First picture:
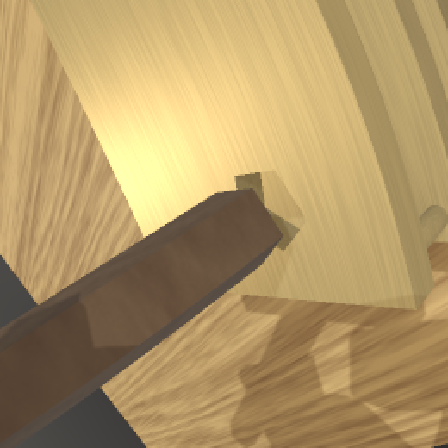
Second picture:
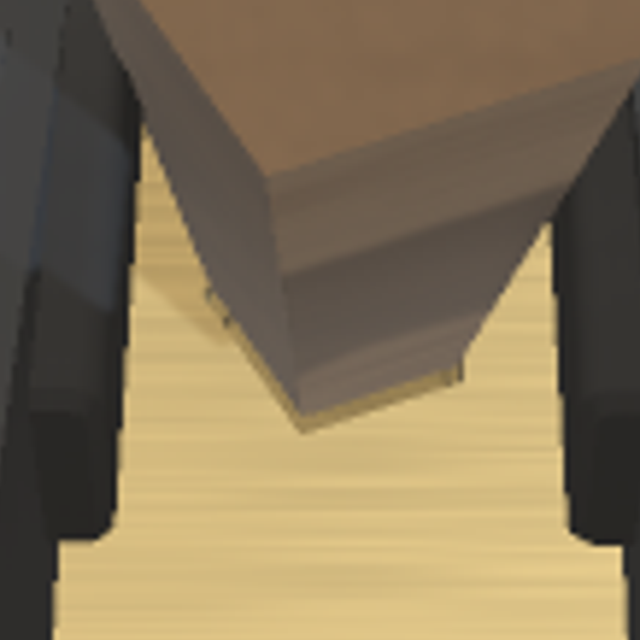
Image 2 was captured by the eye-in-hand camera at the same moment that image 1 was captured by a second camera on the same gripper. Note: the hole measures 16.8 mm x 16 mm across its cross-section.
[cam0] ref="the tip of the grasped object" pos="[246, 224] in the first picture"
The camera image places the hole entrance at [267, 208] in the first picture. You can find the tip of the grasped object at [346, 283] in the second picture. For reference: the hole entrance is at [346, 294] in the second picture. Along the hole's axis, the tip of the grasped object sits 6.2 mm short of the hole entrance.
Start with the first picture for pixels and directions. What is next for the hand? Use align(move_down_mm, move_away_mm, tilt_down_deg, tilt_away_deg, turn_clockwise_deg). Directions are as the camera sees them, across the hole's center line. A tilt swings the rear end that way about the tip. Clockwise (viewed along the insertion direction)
align(0.0, -0.1, 0, 0, 0)
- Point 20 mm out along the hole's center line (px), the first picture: [193, 261]
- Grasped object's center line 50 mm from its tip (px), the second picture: [354, 162]
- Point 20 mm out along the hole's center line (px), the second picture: [348, 258]
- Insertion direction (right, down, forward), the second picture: [-0.01, 0.25, 0.97]
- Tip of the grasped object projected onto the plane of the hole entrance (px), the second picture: [345, 293]
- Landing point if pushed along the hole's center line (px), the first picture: [267, 209]
